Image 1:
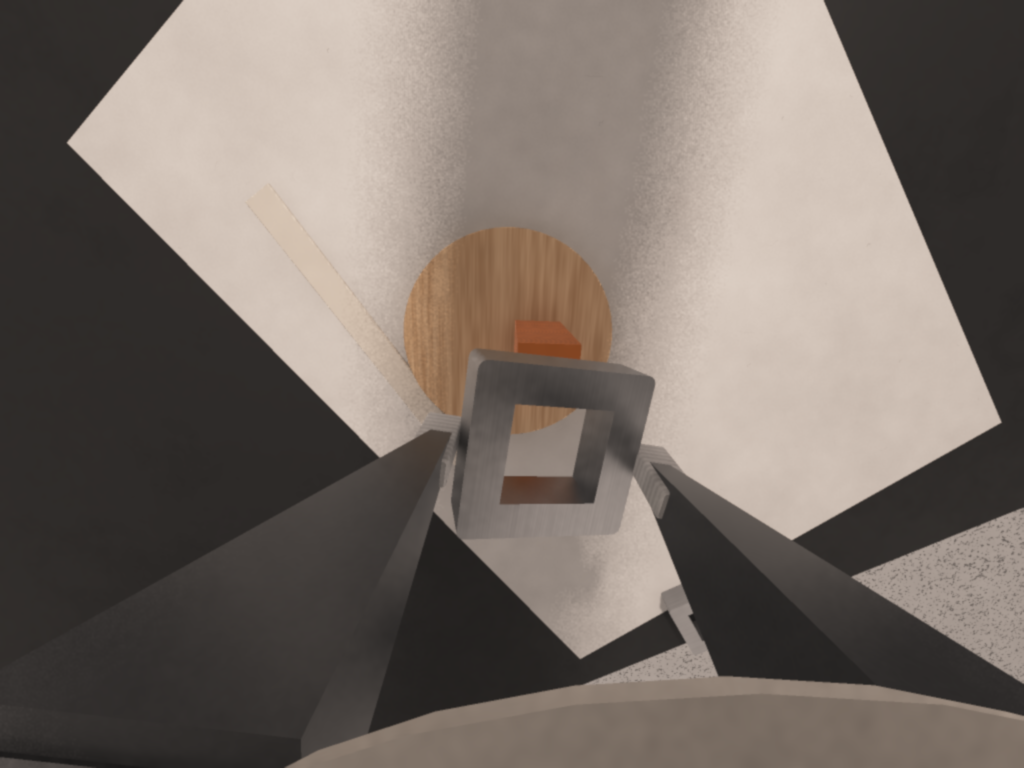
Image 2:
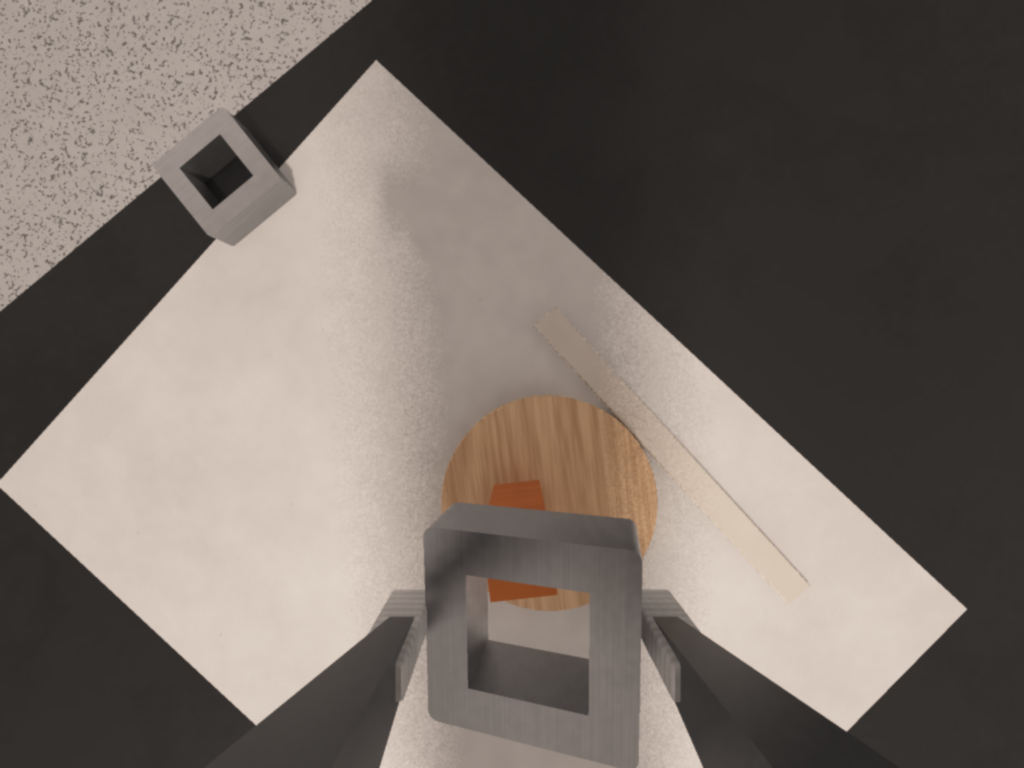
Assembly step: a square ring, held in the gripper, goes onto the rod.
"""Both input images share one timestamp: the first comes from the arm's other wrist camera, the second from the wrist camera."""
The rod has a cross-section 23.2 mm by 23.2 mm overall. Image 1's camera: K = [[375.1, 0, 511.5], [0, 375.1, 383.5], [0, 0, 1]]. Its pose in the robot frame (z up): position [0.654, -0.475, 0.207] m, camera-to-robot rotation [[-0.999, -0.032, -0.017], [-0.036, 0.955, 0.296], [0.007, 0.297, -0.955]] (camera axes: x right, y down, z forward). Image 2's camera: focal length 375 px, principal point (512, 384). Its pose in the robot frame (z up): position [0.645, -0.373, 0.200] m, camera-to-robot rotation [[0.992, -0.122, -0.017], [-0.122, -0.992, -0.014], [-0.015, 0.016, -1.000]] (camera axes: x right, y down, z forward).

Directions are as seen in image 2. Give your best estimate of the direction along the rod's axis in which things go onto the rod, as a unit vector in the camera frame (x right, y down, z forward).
[0.02, -0.02, 1.00]

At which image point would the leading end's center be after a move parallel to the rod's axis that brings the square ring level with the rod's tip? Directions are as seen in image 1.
(532, 395)

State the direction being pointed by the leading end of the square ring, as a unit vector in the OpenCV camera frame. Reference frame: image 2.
[0.25, -0.08, 0.97]

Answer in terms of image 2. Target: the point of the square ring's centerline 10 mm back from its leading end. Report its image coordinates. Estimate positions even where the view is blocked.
(530, 627)

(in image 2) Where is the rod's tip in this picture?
(519, 565)

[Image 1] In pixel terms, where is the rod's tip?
(547, 374)

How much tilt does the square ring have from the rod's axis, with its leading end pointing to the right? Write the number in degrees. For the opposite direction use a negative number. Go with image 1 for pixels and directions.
-14

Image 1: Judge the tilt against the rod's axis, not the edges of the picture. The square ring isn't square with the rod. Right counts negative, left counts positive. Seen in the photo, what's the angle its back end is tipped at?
-14°

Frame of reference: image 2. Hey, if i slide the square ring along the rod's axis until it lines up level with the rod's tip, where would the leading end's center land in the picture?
(532, 539)

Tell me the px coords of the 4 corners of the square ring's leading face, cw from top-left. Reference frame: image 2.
(450, 501), (637, 518), (633, 706), (453, 667)

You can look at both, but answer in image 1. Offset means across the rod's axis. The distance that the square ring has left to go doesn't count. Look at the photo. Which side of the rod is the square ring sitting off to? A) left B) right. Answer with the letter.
A

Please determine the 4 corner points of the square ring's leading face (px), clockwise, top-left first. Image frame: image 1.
(469, 347), (626, 364), (594, 505), (449, 506)

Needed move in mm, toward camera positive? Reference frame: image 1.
6.4 mm

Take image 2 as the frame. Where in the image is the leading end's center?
(538, 599)

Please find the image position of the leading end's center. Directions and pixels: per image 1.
(539, 434)

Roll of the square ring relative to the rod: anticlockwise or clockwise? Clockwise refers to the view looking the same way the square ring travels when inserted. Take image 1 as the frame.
Clockwise

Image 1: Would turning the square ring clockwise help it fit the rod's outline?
No.

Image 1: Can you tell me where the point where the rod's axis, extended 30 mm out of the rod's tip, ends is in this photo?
(557, 402)

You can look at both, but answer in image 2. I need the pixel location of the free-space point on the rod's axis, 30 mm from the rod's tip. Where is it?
(520, 622)

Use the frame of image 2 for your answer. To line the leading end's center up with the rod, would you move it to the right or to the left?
Left
